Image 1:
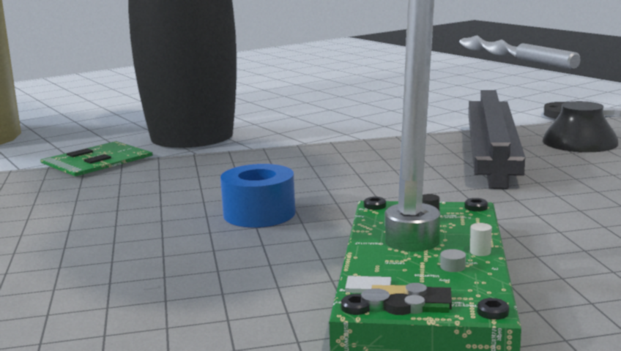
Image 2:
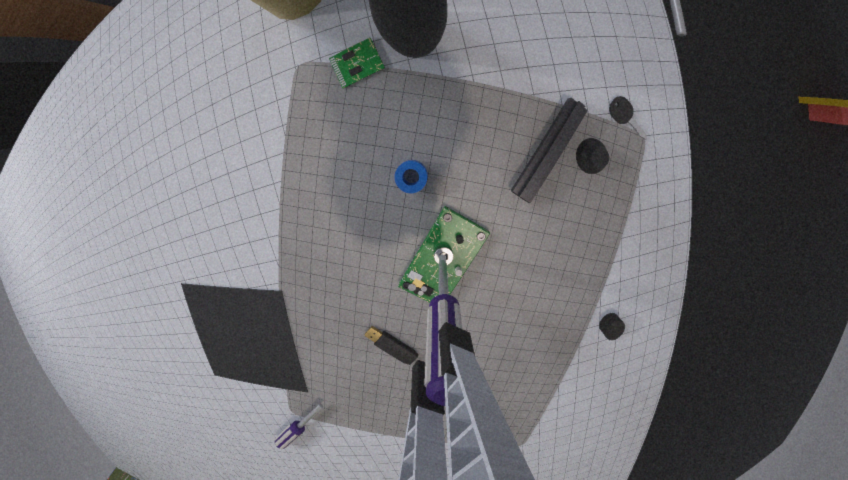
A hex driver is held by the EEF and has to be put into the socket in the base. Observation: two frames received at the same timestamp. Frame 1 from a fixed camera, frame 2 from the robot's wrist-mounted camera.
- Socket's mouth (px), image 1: (412, 211)
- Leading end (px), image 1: (409, 211)
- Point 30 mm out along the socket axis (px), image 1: (412, 100)
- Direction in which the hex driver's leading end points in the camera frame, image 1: [0.00, 0.92, 0.39]
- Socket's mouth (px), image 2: (443, 256)
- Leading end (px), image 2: (442, 257)
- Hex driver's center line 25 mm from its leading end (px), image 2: (443, 274)
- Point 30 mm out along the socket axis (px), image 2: (444, 273)
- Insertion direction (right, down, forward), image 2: [0.03, -0.31, 0.95]
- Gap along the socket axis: 0.4 mm
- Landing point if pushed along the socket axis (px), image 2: (442, 257)
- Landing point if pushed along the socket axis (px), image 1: (409, 212)
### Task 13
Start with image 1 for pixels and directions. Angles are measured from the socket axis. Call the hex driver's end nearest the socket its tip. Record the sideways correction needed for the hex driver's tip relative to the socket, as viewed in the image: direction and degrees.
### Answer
Right, 3°
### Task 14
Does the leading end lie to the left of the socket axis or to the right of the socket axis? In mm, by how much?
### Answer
0.7 mm left
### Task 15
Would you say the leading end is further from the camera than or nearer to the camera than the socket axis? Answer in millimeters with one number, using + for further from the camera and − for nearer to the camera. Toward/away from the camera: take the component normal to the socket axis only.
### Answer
-0.9
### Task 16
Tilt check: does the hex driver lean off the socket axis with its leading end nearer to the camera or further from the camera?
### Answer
Further
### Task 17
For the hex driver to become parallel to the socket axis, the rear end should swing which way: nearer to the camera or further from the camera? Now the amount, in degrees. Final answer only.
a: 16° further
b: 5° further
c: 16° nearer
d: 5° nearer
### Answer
b
